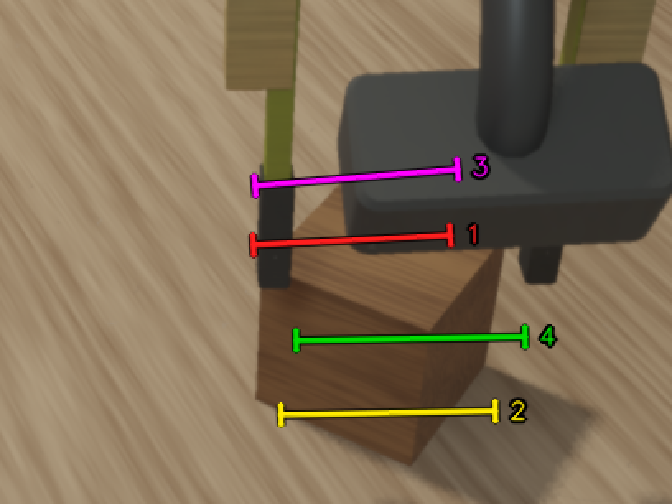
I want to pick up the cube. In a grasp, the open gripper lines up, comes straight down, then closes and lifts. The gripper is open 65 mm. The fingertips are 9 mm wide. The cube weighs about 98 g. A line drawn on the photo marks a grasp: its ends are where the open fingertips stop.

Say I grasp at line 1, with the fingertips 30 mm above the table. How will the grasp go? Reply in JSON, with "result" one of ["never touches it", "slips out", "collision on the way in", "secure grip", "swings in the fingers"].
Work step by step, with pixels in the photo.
Open fingertips: (253, 245) and (450, 235)
Way in: clear.
The fingers overlap it by 24 mm from their tips.
They meet a corner or a slope.
That's too steep for friction to hold.
Answer: {"result": "slips out"}
